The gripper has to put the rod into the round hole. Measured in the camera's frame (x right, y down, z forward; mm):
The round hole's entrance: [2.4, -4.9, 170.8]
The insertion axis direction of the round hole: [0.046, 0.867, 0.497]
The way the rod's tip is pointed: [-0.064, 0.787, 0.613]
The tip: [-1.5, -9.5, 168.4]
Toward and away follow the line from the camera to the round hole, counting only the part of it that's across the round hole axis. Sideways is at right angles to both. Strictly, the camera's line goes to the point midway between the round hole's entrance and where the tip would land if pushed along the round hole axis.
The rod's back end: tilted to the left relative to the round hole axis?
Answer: No
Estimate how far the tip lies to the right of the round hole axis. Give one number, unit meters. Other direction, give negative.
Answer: -0.004
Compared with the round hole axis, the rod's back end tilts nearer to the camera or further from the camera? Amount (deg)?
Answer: Nearer, 8.3°
